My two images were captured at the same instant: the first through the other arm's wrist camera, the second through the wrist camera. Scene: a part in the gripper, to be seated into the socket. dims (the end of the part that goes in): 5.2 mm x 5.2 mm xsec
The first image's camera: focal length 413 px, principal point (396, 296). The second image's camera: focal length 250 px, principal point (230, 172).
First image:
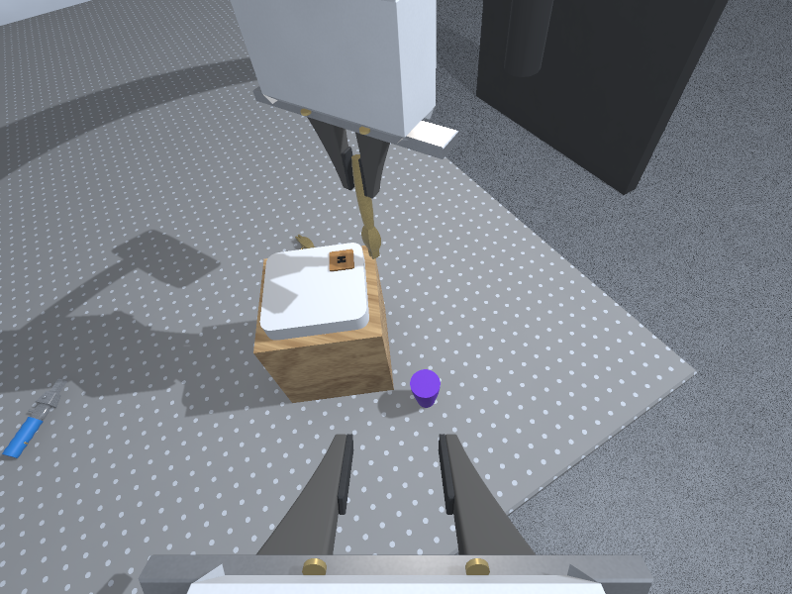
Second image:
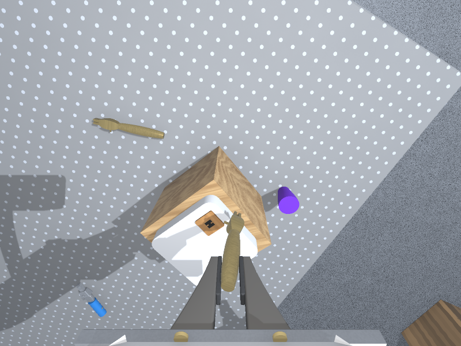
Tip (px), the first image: (374, 255)
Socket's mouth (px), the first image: (341, 259)
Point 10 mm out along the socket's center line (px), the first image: (338, 249)
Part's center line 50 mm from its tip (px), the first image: (362, 189)
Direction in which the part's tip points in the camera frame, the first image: [0.09, 0.67, 0.74]
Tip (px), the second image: (236, 215)
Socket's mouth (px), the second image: (209, 224)
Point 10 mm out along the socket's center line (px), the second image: (208, 232)
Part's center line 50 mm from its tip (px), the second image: (231, 259)
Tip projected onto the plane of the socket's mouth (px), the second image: (236, 212)
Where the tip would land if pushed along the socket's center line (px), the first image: (375, 259)

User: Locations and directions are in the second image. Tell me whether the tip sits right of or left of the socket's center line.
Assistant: Right

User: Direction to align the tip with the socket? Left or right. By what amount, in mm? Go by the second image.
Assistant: Left, 19.5 mm

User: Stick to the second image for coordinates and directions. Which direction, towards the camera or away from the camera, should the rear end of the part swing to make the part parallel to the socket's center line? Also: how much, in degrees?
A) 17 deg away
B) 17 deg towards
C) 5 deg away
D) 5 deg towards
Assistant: C

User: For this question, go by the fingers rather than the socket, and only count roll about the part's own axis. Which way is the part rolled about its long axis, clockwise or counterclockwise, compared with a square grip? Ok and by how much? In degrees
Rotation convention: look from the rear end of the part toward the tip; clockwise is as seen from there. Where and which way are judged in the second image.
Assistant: Hard to tell from this view: somewhere between 42 deg clockwise and 7 deg clockwise. A closer look or another angle would help.

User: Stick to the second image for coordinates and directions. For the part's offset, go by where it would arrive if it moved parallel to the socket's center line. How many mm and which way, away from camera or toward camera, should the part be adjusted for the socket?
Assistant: 11.9 mm away from the camera.

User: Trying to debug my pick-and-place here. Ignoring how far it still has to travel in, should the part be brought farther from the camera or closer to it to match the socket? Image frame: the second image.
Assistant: Farther

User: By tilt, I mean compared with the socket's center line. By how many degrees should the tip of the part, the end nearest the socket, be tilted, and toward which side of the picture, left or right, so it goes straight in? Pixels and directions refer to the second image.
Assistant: 5° to the left

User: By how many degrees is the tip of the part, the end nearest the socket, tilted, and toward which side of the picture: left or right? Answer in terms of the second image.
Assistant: 5° to the right

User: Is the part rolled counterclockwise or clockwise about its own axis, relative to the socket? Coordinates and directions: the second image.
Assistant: Counterclockwise
